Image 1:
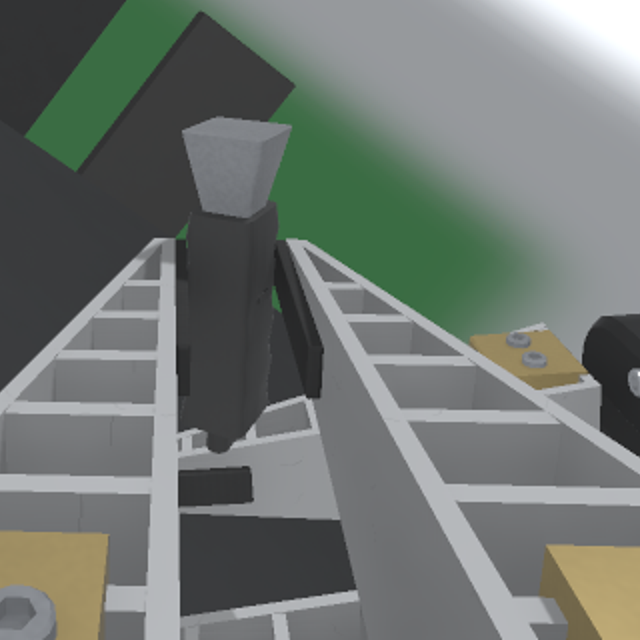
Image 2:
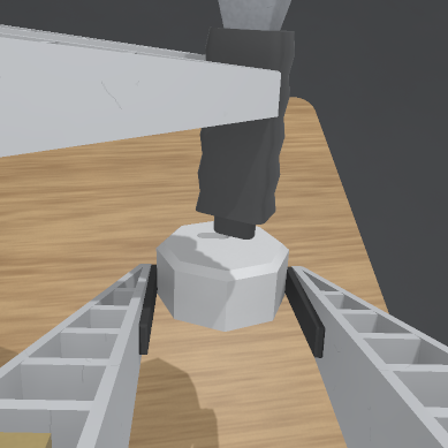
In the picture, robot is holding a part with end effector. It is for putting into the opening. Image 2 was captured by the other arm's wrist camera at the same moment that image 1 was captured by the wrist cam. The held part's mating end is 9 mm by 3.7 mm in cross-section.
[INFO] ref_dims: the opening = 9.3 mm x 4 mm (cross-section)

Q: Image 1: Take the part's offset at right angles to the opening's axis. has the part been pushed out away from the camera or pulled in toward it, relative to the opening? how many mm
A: pushed out away from the camera, 1.1 mm
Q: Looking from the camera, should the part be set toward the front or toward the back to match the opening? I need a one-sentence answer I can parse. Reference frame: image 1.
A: It should be set toward the front.
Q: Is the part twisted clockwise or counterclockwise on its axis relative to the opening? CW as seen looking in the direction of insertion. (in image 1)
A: Clockwise
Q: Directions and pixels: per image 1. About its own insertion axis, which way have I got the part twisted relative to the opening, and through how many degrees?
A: Clockwise, through 26 degrees.
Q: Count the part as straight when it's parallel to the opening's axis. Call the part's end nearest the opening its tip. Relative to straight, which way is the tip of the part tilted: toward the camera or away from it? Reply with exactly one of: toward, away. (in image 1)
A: toward
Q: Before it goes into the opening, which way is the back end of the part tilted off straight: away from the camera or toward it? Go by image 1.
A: The back end is tilted 2° away from the camera.
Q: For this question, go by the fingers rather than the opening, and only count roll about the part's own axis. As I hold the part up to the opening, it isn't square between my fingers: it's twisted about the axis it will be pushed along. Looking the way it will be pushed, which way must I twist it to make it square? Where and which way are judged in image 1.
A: Counterclockwise
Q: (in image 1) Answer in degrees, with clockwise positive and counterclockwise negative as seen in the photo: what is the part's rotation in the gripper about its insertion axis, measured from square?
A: +26°
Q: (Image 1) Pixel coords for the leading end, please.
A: [223, 440]
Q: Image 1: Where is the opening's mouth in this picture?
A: [35, 516]
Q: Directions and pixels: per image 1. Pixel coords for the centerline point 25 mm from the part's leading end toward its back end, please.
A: [230, 299]
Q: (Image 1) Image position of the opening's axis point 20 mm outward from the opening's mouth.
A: [33, 411]
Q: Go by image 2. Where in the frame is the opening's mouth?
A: [213, 235]
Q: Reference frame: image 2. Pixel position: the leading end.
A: [233, 233]
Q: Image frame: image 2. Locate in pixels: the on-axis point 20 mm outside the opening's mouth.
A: [216, 166]
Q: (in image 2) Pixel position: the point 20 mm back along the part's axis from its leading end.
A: [242, 139]
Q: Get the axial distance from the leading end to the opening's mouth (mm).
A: 14.5
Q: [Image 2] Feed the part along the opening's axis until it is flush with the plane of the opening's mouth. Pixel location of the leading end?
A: [230, 293]
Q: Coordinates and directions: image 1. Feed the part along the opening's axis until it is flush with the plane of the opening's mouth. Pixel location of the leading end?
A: [220, 515]
